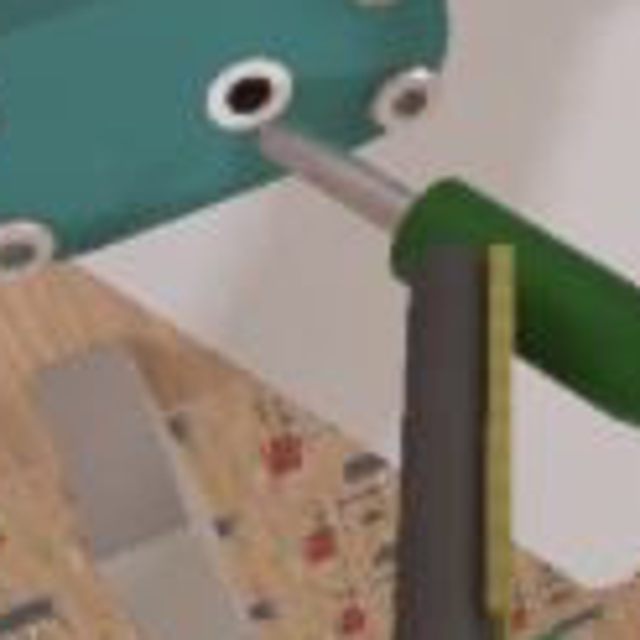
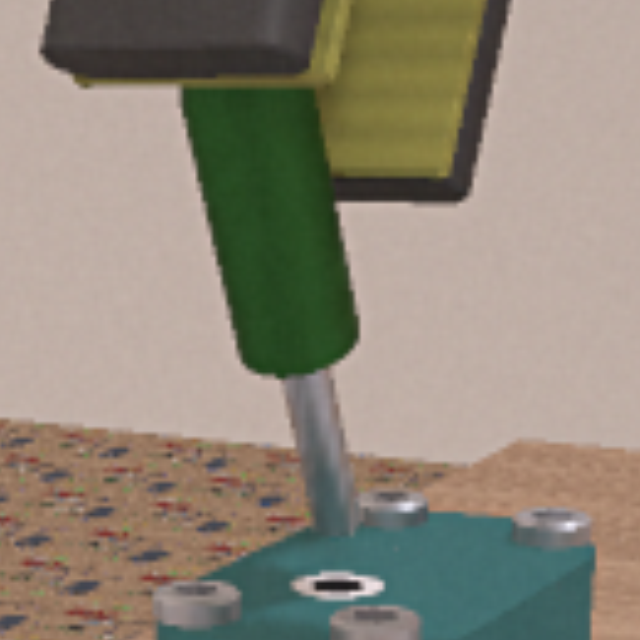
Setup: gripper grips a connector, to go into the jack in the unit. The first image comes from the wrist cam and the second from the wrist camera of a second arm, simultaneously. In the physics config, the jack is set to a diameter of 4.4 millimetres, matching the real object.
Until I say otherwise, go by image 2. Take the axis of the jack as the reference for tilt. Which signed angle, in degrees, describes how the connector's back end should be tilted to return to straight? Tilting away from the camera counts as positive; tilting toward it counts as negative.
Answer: +23°
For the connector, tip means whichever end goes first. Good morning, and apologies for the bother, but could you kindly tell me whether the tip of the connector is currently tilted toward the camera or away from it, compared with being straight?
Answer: Away
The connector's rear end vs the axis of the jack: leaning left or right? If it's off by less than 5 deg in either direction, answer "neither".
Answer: left
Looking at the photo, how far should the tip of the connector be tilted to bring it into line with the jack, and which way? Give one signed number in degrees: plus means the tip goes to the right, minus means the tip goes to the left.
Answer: -11°
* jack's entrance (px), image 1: (249, 94)
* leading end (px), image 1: (270, 131)
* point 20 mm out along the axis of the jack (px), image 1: (331, 256)
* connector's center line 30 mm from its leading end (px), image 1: (546, 303)
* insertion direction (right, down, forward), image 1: [-0.41, -0.71, 0.57]
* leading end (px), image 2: (338, 527)
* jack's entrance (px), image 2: (337, 586)
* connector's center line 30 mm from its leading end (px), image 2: (270, 203)
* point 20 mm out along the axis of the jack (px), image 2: (344, 341)
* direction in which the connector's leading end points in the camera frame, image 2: [0.25, 0.69, 0.68]
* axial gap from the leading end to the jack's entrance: 5.0 mm
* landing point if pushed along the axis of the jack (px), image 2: (336, 586)
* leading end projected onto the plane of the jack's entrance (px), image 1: (251, 93)
